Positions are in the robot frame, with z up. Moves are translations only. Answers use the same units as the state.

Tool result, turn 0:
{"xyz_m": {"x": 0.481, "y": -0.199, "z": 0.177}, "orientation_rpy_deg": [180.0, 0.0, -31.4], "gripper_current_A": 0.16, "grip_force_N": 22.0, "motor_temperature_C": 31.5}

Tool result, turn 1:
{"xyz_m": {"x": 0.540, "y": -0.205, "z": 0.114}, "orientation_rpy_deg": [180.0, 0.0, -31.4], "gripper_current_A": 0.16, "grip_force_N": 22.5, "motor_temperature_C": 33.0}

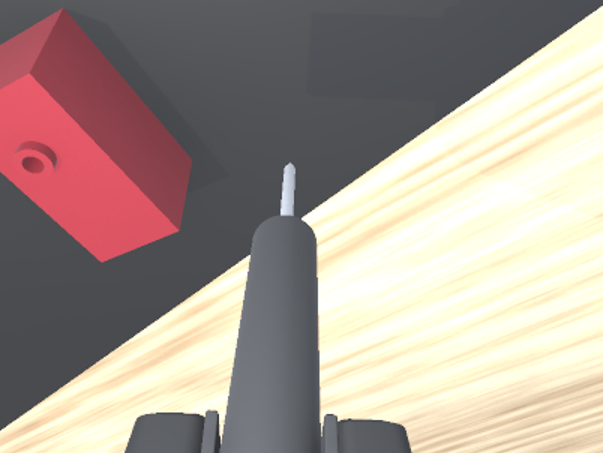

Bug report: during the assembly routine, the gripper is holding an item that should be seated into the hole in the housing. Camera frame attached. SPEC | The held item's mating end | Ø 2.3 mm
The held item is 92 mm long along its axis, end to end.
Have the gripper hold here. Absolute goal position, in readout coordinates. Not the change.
{"x": 0.540, "y": -0.205, "z": 0.114}
